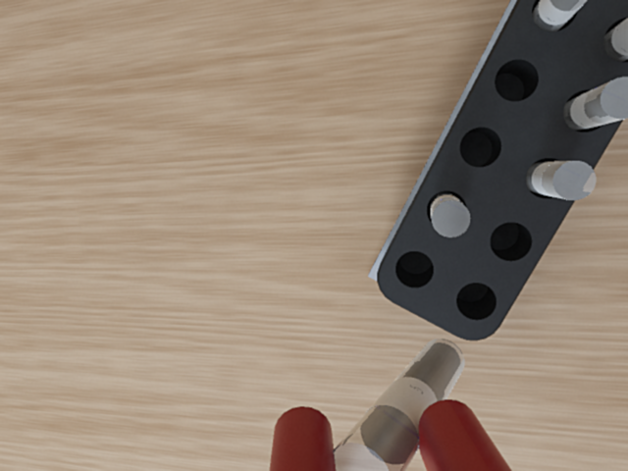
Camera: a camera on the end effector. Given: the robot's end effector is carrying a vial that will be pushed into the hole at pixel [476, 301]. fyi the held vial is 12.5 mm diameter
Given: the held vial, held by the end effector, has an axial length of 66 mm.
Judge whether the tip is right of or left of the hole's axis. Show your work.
Tip at x=443, y=358, hole at x=476, y=301
Gap along the axis ≈ 64.0 mm
Pushed straight in, it lands at x=438, y=302
Its miss has a component of 37.3 px left
Scale that way ≈ 2.5 px/mm
Offset = 37.3 / 2.5 = 14.9 mm
So: Left
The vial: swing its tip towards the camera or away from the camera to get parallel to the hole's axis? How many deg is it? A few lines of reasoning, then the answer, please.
Tip at x=443, y=358
50 mm back along its center line: x=387, y=436
If it were straight, that would be at x=451, y=451
The difference has a component of 18.3 px towards the camera
At about 4.79 px/mm, that's 18.3 / 4.79 = 3.8 mm
Its rear end leans asin(3.8 / 50) = 4° that way, so its tip points away from the camera
So: 4 degrees towards
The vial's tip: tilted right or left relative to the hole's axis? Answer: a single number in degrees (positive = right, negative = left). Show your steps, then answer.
Tip at x=443, y=358
50 mm back along its center line: x=387, y=436
If it were straight, that would be at x=451, y=451
The difference has a component of 60.3 px left
At about 4.97 px/mm, that's 60.3 / 4.97 = 12.1 mm
Its rear end leans asin(12.1 / 50) = 14° that way, so its tip points right
So: 14
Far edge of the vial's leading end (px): x=447, y=377
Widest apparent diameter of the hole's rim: 40 px
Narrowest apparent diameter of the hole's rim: 37 px
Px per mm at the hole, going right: 2.5
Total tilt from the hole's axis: 15 degrees
